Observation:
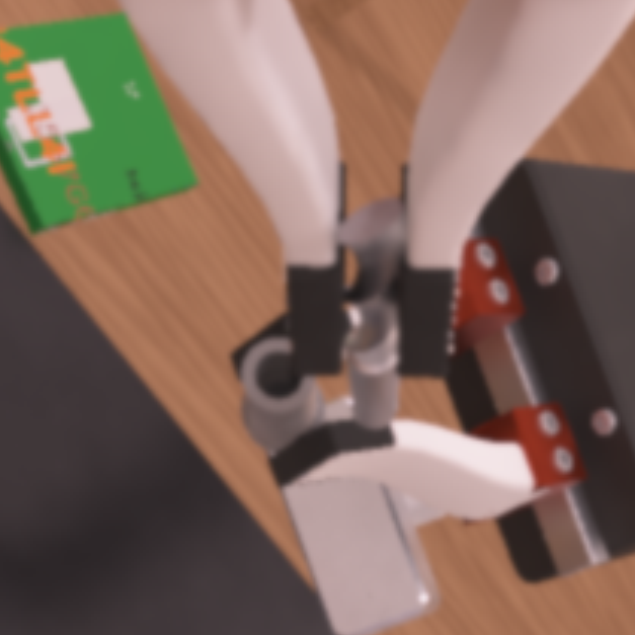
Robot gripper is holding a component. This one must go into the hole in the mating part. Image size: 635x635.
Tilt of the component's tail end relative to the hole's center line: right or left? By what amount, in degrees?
left, 3 deg
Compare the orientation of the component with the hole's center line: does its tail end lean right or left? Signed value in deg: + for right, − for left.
-3
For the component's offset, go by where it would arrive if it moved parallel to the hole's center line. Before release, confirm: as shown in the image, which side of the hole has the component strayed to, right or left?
Right
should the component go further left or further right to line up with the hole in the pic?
further left
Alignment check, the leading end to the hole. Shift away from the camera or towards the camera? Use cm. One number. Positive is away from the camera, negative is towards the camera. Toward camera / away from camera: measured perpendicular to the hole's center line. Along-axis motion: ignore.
0.60
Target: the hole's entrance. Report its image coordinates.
(278, 374)
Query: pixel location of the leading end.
(374, 407)
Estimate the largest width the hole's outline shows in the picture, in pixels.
50 px
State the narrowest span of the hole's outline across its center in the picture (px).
48 px
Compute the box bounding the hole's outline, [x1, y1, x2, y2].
[254, 350, 303, 399]
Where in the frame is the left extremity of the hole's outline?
(254, 374)
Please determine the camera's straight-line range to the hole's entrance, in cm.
20.6 cm
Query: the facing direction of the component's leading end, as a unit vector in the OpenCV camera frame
[0.03, 0.06, 1.00]
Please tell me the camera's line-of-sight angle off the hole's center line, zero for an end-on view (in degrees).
16 deg
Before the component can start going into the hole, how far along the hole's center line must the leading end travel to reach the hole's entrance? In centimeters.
0.34 cm
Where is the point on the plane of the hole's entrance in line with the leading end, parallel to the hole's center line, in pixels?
(373, 412)
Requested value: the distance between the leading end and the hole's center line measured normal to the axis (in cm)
1.67 cm
